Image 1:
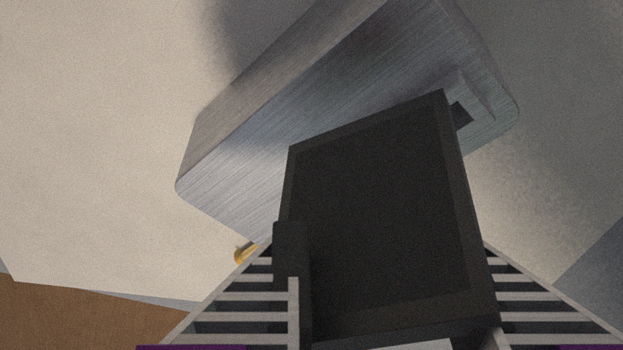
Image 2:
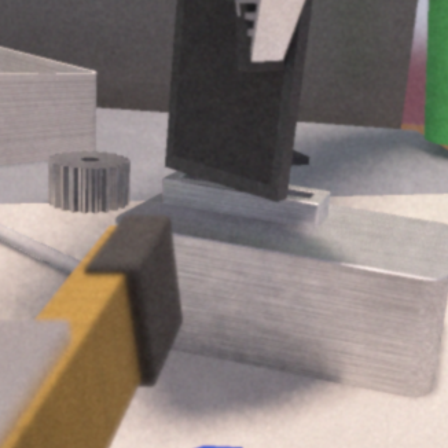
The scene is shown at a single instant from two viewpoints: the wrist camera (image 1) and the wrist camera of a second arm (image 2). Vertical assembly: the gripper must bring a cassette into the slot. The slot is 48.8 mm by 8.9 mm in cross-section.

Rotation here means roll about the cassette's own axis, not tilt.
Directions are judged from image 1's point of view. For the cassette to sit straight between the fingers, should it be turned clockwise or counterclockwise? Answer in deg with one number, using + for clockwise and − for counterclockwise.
30
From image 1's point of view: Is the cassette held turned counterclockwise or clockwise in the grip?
counterclockwise
